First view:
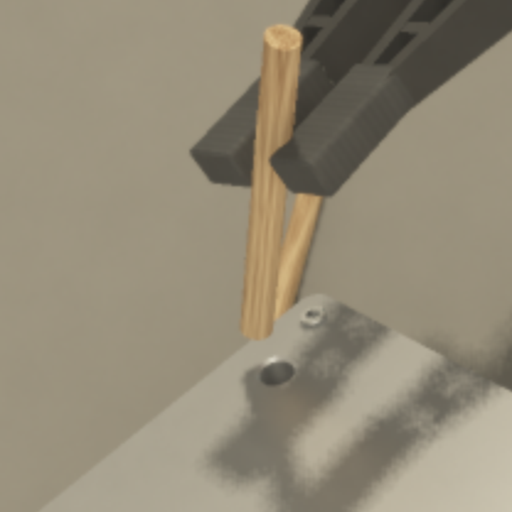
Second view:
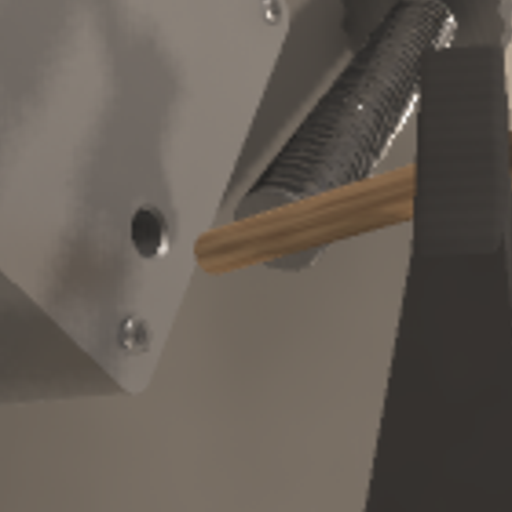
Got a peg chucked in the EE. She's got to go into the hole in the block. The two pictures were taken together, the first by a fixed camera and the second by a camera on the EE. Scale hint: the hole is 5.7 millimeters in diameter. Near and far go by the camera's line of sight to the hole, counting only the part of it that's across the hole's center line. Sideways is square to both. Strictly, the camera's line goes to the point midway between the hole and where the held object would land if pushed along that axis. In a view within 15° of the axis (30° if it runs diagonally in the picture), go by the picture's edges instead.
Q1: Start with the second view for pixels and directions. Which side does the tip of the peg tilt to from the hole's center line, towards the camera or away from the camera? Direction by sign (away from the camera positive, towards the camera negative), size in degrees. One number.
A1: +18
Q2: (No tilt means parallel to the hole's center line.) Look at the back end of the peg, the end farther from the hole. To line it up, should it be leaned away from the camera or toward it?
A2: Away
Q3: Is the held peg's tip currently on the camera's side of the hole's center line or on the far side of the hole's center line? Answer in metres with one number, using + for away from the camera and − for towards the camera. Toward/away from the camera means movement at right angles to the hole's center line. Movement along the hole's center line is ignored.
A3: +0.0014
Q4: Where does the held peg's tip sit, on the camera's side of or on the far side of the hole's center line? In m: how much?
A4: 0.0014 m to the far side
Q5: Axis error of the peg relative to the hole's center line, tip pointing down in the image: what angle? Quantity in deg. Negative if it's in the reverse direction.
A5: +6
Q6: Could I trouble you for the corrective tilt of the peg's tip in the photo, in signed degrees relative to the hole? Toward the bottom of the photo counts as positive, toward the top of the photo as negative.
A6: -6°
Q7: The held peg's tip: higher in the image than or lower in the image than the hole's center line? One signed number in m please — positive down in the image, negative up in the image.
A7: +0.0034
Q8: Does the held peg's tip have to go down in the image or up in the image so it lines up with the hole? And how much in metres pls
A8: 0.0034 m up
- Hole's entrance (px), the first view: (276, 370)
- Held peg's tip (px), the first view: (256, 328)
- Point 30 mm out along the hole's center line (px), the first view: (226, 240)
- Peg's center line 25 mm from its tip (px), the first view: (265, 227)
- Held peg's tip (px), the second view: (213, 252)
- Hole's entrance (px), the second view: (150, 233)
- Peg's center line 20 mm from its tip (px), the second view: (328, 217)
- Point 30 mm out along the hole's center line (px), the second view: (379, 197)
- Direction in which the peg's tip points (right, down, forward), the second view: [-0.75, 0.24, 0.61]
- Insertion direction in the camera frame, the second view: [-0.93, 0.15, 0.35]
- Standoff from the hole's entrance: 0.0072 m
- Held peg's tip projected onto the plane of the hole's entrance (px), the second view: (161, 260)
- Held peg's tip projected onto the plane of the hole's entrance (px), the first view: (268, 358)
